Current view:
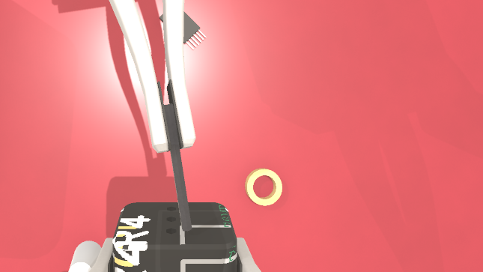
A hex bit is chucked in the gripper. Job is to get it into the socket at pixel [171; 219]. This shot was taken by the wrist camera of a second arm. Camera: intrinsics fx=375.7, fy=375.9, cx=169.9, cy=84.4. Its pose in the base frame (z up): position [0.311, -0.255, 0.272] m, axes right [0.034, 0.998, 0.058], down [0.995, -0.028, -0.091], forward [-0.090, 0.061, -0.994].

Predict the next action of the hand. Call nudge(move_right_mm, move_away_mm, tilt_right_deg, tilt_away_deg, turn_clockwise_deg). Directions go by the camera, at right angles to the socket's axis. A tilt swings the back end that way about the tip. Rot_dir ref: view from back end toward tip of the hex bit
nudge(-4.8, 10.2, 9, -8, 7)
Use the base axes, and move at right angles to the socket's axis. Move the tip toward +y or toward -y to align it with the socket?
-y
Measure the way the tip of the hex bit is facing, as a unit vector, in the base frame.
[0.99, 0.12, -0.06]
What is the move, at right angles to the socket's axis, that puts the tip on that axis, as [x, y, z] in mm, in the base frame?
[-2.3, -3.9, -10.3]
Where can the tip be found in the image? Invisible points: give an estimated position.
(187, 229)
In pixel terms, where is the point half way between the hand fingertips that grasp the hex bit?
(174, 149)
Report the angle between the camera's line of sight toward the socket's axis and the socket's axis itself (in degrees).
63°
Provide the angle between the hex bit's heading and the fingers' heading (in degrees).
12°
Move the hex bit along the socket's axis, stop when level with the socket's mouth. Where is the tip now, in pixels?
(187, 236)
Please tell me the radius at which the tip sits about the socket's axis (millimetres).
11.3 mm
